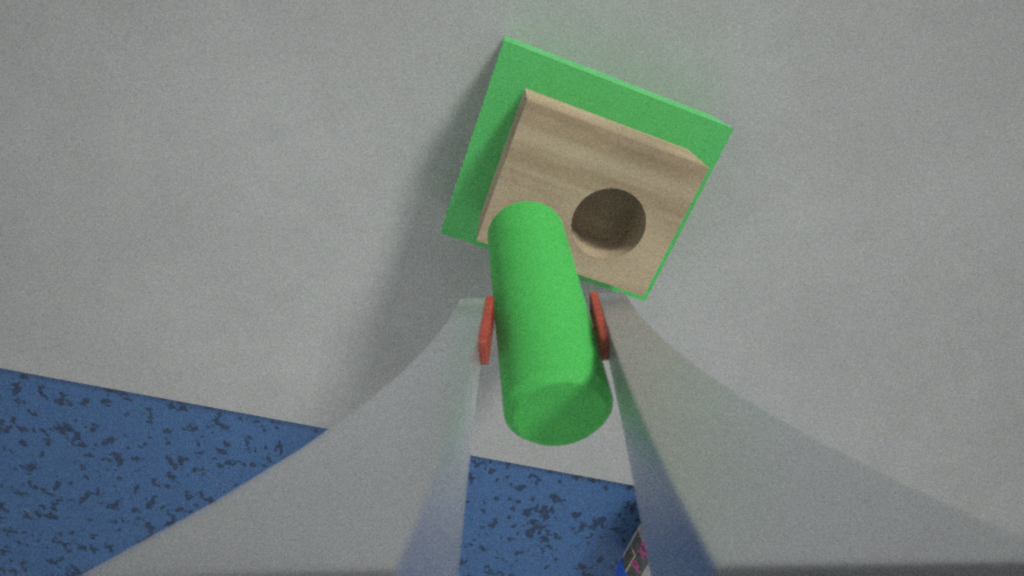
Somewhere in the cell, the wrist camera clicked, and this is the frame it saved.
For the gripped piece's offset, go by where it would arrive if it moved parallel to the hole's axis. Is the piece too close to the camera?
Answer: Yes.

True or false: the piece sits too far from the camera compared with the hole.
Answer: False

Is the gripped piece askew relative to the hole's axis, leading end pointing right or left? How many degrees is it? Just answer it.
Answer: left, 2°

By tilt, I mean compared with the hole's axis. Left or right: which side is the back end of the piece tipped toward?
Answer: Right

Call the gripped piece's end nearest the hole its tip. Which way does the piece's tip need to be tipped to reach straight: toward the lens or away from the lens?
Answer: Away from the lens, by 11°.

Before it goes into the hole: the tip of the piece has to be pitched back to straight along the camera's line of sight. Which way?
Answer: Away from the lens
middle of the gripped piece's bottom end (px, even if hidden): (525,232)
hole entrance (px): (608,224)
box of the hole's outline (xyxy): [571, 188, 646, 258]
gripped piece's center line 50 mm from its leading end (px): (554,388)
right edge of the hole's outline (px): (645,215)
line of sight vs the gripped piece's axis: 31°
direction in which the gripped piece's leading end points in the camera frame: [-0.07, -0.59, 0.81]
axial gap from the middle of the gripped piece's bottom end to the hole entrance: 7.6 mm
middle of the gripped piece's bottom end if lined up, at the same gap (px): (613,235)
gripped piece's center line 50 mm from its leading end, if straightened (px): (532,343)
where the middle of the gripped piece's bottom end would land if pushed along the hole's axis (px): (524,221)
